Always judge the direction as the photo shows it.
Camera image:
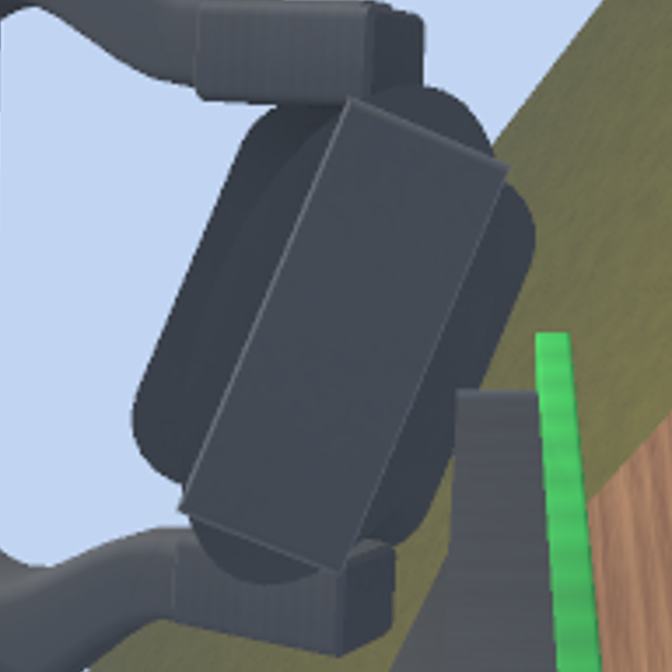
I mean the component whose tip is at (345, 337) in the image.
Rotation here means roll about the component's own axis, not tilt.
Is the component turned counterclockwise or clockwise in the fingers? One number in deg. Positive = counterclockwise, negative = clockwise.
-20
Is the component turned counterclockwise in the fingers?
no
